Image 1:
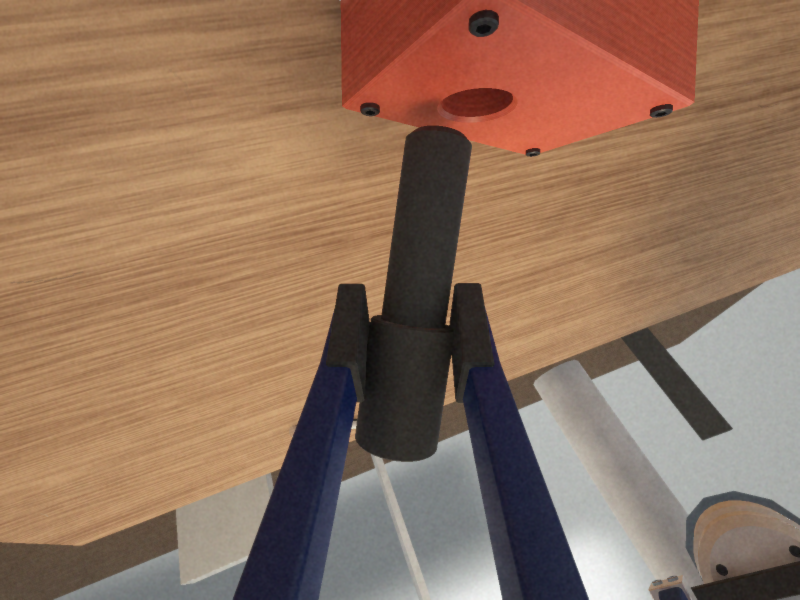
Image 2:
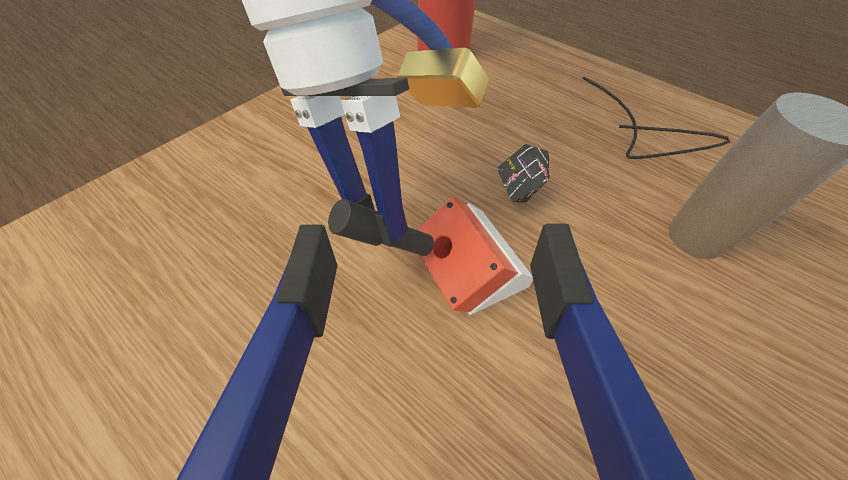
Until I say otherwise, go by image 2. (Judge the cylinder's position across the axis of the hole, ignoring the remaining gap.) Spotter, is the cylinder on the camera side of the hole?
No
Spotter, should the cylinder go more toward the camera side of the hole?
Yes
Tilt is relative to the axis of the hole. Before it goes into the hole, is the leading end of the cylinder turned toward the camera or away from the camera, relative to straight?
toward
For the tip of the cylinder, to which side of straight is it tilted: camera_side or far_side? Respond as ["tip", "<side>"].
["tip", "camera_side"]
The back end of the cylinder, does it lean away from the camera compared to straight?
Yes
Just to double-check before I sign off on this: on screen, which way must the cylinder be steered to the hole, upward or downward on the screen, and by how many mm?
Upward, 2.9 mm
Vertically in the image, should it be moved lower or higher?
Higher
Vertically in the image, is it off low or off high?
Low
